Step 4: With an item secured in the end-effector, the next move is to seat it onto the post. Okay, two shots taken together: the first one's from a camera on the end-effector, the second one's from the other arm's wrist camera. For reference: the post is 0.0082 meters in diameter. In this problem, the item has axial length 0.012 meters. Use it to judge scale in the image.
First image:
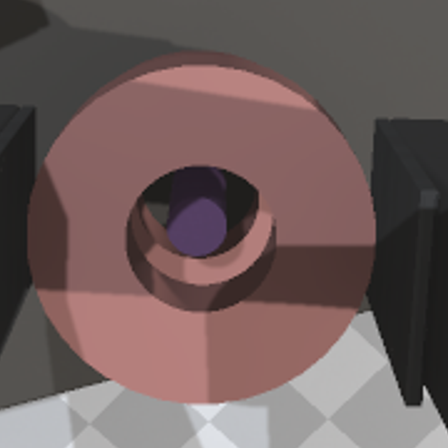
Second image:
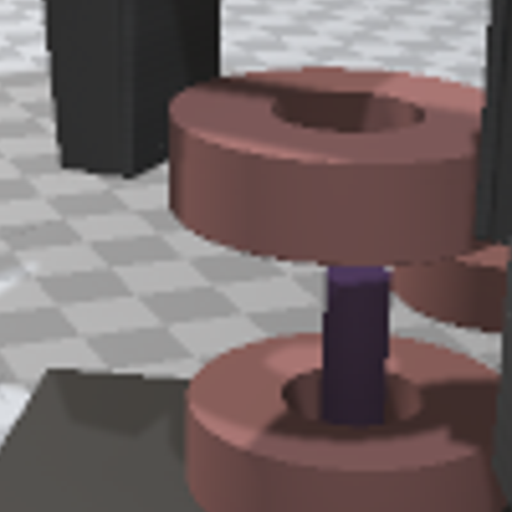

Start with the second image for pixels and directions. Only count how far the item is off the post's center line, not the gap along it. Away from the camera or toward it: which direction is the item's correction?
Away from the camera.
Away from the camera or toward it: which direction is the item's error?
Toward the camera.
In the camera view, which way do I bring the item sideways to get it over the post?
To the right
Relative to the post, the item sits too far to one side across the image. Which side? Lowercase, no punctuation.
left
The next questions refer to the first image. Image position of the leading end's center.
[201, 216]
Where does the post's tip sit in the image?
[196, 226]
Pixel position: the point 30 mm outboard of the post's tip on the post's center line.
[193, 291]
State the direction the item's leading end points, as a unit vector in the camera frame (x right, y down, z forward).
[0.01, -0.22, 0.98]
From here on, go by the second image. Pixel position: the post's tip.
[358, 273]
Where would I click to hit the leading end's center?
[344, 206]
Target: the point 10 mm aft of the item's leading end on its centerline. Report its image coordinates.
[347, 125]
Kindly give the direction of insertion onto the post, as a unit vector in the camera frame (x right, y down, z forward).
[-0.01, 0.92, 0.38]
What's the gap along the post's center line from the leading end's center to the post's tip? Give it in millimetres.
10 mm
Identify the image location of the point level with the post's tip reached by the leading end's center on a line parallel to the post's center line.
[341, 282]
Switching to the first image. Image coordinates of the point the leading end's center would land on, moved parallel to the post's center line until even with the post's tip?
[202, 199]
